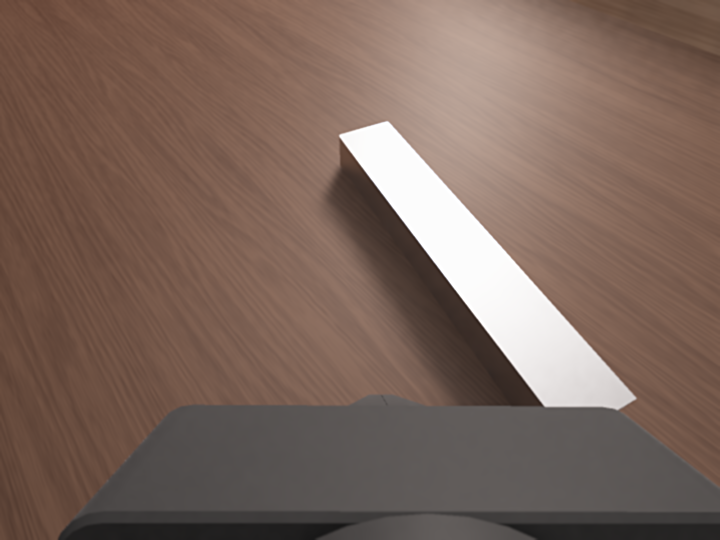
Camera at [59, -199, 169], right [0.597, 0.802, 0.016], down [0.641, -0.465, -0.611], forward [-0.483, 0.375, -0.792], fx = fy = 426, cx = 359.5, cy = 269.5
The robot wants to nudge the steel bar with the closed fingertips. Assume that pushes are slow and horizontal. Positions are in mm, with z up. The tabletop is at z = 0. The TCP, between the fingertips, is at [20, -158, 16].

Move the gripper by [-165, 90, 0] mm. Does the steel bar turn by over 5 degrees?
No.

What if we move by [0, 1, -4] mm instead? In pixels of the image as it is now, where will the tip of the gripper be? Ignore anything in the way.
[382, 408]
